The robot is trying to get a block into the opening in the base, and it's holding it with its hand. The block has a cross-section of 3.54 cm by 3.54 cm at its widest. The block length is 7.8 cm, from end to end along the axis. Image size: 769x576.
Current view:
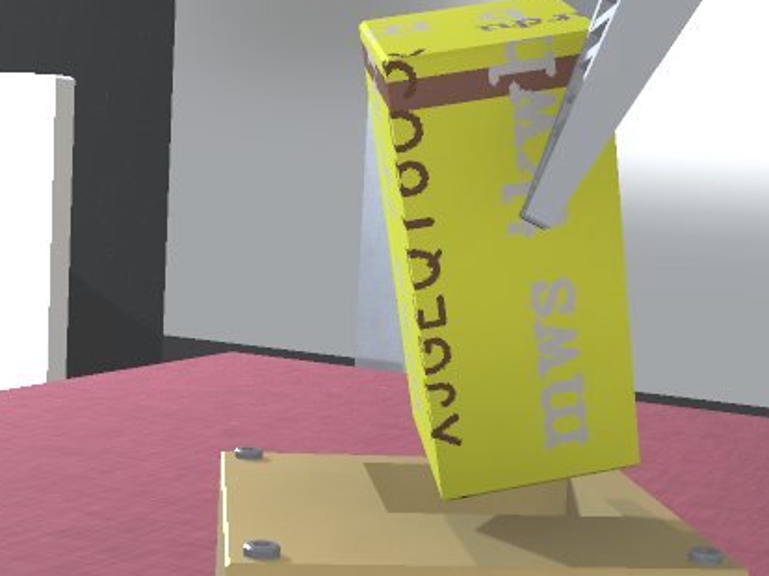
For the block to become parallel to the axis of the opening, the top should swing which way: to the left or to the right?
Right

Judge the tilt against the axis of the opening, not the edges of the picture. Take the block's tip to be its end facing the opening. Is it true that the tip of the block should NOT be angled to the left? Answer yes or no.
no

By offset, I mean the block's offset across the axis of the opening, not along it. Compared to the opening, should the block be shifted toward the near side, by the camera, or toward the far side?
Toward the far side, 9.2 mm.

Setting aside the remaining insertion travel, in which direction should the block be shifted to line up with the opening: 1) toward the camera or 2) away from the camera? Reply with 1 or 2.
2
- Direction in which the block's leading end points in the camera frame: [0.11, 0.92, 0.38]

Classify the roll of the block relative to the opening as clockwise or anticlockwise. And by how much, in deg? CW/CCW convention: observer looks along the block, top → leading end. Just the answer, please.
0°
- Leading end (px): (521, 442)

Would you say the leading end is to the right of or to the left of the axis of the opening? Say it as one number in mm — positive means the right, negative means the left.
6.1

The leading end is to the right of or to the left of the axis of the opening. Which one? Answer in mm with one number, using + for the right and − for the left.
6.1
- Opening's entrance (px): (485, 488)
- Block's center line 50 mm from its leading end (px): (493, 184)
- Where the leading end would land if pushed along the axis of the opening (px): (517, 500)

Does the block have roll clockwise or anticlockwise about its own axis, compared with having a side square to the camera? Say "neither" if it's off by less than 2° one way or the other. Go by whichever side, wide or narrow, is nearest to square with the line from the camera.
Anticlockwise
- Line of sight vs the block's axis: 63°

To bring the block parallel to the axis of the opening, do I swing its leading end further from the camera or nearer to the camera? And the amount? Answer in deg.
Nearer, 17°
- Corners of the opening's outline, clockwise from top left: (362, 462), (568, 467), (624, 517), (387, 512)
